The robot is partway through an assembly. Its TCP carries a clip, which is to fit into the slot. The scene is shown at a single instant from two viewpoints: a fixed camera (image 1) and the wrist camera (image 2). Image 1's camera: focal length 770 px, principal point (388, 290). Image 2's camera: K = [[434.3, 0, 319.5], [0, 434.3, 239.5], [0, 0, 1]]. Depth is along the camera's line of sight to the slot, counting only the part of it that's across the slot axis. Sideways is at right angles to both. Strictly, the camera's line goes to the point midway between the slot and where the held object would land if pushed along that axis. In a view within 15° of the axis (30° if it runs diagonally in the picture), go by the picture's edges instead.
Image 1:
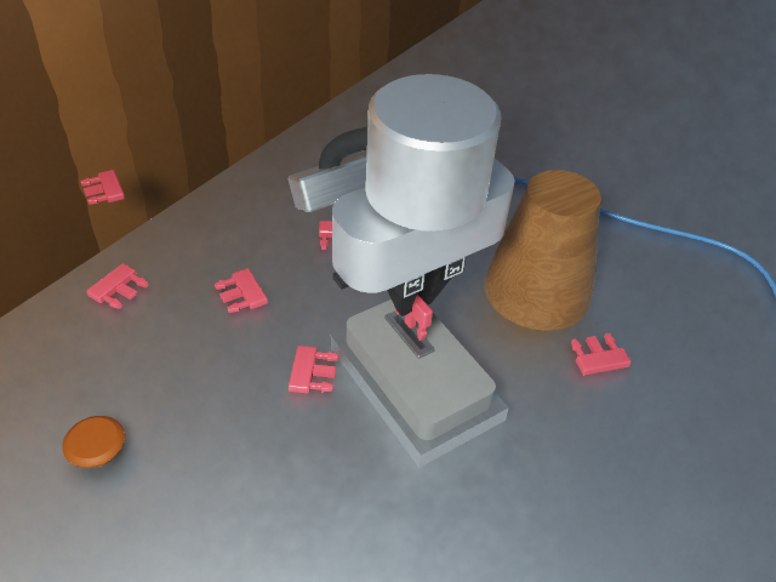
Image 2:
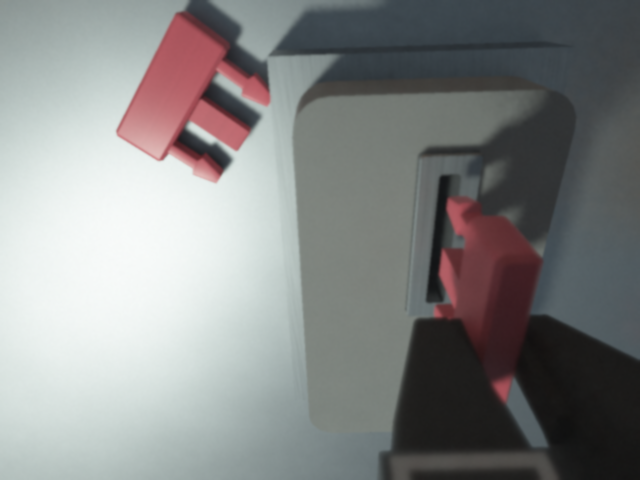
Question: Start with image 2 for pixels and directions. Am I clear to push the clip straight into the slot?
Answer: Yes. It's lined up and straight, so guide it straight in.

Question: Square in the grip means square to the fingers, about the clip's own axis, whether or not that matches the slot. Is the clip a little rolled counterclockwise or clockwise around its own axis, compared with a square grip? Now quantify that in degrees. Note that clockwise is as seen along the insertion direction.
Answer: 0°
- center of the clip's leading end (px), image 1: (410, 324)
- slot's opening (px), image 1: (409, 331)
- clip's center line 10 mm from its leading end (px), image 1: (410, 315)
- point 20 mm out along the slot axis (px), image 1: (411, 313)
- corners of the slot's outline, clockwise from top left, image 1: (392, 316), (398, 314), (426, 347), (420, 349)
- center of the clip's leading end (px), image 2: (450, 260)
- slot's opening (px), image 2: (441, 244)
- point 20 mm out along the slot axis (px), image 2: (465, 290)
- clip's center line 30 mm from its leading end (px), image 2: (495, 350)
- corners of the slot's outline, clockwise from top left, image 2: (439, 174), (461, 173), (444, 302), (425, 303)
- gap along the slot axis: 7.8 mm
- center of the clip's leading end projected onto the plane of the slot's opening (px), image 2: (441, 244)
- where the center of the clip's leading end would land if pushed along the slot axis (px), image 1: (409, 331)
